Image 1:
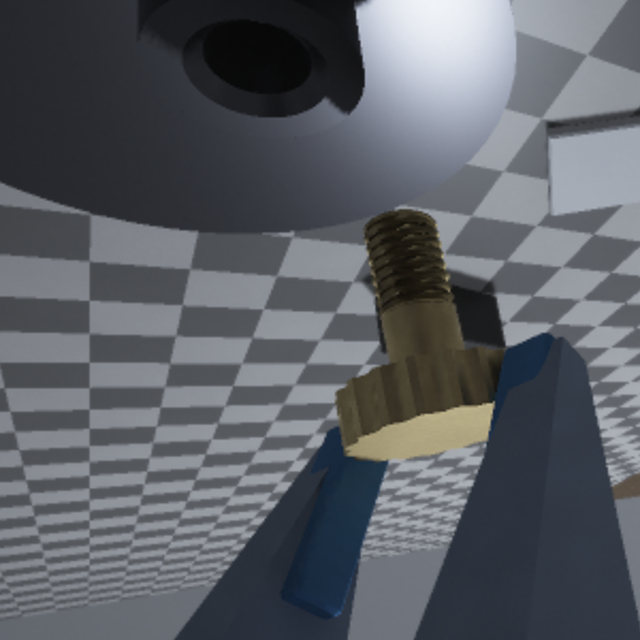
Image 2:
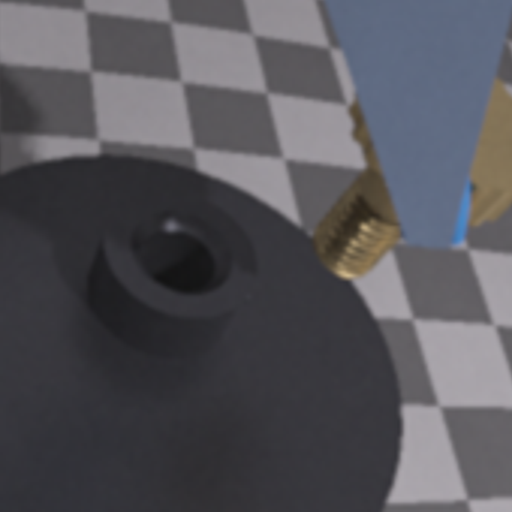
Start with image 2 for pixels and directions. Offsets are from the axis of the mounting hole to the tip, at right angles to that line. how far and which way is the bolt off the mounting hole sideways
19.5 mm right
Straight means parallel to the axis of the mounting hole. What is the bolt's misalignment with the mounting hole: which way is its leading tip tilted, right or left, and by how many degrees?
Left, 4.7 degrees
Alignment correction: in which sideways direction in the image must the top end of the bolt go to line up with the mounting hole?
Left
